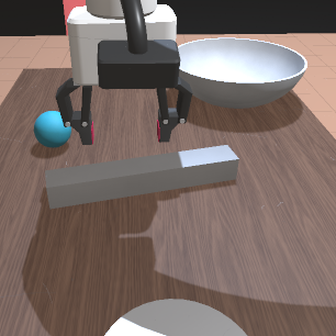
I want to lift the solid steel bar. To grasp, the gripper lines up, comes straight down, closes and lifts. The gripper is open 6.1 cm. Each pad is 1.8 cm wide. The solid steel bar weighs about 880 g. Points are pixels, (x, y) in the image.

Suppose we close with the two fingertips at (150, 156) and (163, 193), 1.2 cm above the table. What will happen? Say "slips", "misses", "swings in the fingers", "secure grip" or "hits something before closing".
secure grip
